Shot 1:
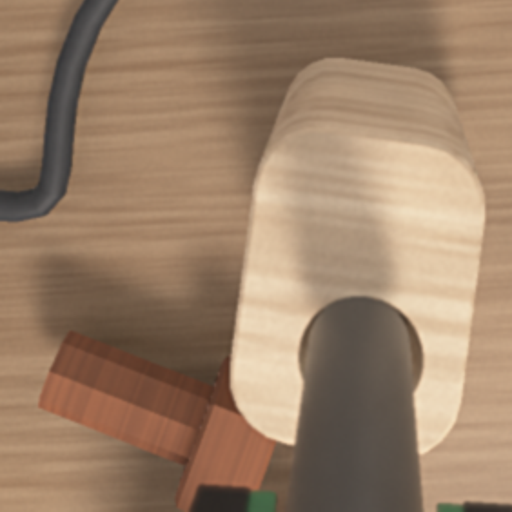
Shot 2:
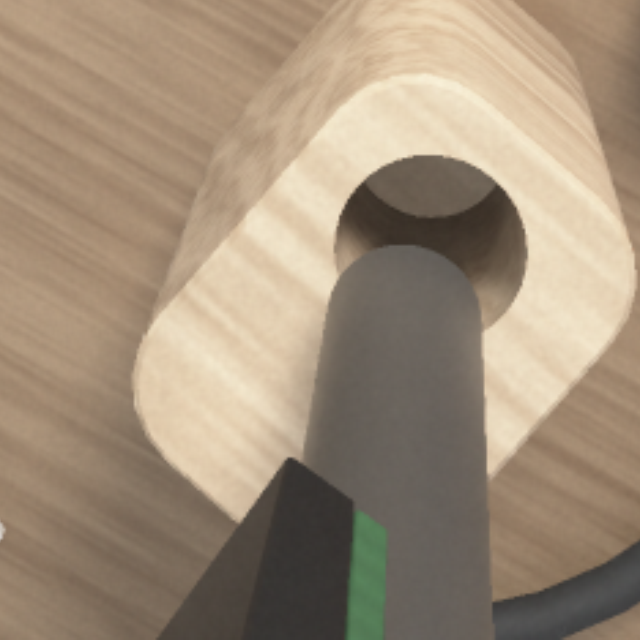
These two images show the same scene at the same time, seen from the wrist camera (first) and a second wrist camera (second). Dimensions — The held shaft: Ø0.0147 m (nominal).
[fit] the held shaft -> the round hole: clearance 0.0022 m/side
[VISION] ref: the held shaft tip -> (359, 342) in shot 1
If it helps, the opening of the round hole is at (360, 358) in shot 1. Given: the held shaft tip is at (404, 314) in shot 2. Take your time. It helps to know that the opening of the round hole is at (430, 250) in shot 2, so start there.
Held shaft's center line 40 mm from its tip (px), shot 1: (354, 497)
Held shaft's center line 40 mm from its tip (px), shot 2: (387, 569)
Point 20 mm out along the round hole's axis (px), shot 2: (430, 343)
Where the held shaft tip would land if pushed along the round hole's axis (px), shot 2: (405, 290)
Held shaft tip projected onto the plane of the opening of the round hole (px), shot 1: (360, 327)
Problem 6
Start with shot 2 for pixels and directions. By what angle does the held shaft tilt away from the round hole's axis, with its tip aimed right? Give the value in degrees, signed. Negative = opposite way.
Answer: 1
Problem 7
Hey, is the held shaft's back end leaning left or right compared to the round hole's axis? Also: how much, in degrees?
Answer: Left, 1 degree
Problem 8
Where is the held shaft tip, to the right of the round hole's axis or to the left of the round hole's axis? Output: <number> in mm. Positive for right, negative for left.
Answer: -2.4
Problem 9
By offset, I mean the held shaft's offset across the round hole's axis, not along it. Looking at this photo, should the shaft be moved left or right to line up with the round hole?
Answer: It should be moved right.
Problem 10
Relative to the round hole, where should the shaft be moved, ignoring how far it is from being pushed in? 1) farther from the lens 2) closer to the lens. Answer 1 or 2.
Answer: 2
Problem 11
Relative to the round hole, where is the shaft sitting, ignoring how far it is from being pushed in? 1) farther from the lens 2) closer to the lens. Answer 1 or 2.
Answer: 1
